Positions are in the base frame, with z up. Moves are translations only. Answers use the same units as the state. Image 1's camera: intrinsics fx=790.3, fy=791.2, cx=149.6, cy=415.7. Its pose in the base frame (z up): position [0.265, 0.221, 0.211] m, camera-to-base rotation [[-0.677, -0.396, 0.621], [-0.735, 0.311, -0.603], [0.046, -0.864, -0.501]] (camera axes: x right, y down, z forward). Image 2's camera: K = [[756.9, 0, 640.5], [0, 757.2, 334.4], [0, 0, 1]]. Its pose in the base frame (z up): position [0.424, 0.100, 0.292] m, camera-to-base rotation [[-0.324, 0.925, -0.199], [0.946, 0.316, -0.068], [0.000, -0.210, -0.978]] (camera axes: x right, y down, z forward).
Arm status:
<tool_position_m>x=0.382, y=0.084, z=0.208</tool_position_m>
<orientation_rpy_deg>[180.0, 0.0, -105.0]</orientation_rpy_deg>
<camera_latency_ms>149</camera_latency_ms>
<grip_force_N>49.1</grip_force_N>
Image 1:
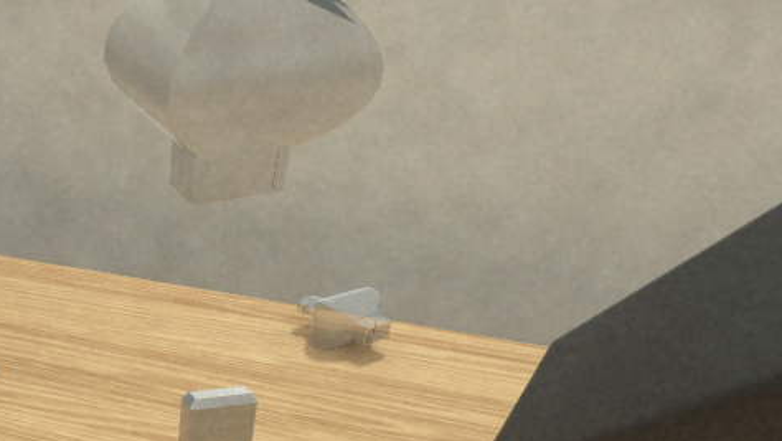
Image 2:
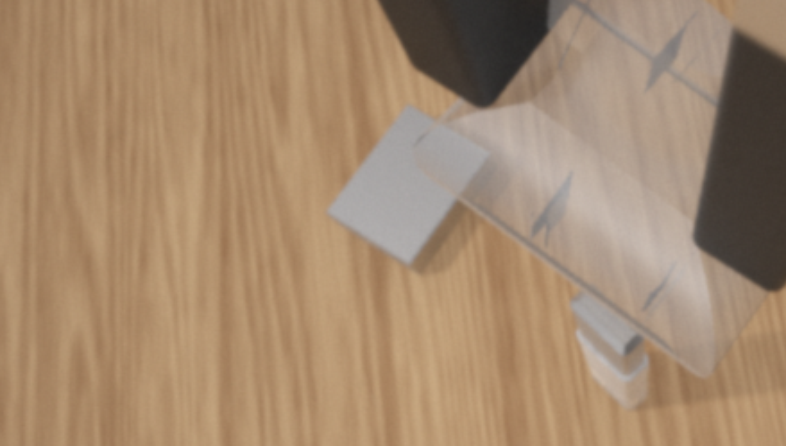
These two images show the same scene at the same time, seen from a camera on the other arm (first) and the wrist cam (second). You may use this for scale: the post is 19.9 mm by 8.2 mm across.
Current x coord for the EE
0.382

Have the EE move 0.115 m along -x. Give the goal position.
x=0.267, y=0.084, z=0.208

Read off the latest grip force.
49.1 N
